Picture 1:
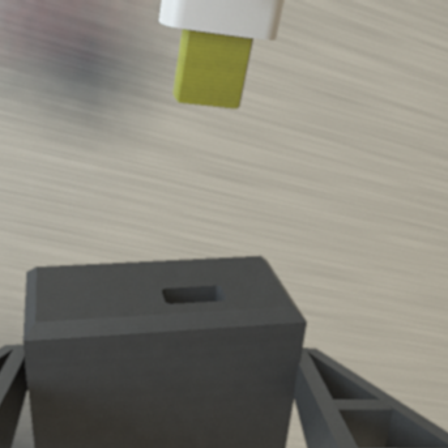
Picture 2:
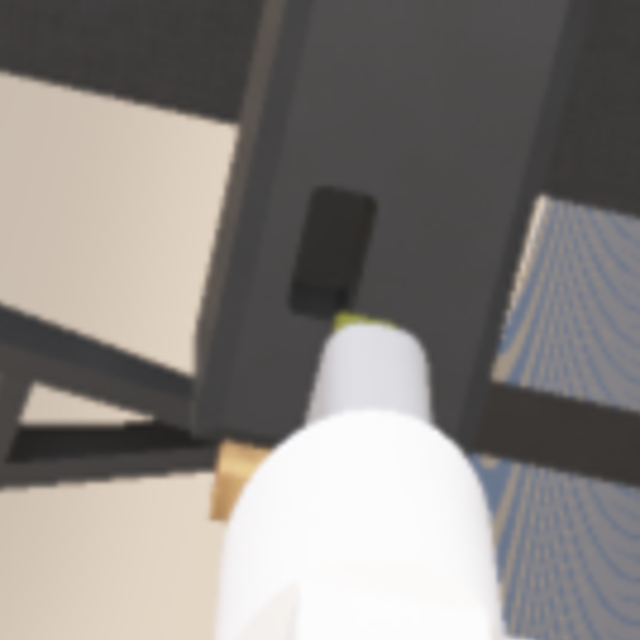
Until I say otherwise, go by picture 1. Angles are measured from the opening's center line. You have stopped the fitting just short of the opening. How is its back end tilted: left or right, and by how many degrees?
Right, 6.6°
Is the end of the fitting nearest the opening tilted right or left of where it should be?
left
